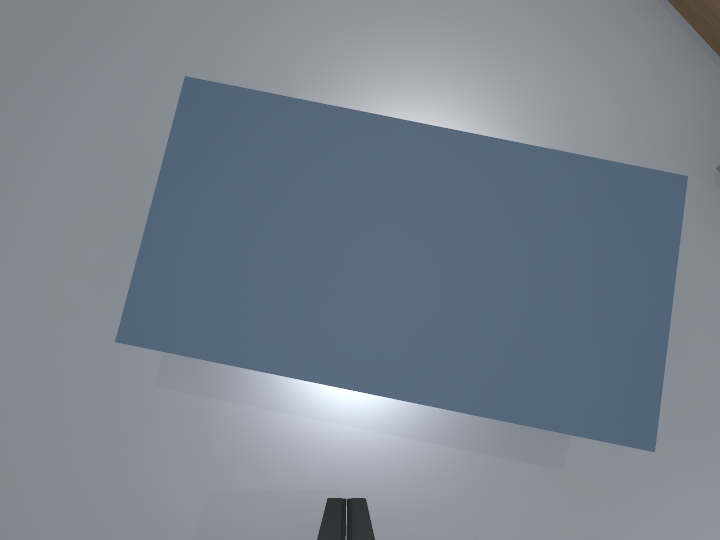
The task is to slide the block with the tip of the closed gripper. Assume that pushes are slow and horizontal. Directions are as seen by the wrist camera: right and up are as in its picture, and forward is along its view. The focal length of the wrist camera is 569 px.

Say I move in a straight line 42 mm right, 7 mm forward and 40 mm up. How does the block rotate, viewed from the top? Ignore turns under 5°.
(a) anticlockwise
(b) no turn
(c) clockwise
a

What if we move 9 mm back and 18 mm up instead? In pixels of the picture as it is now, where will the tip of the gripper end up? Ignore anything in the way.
[345, 451]
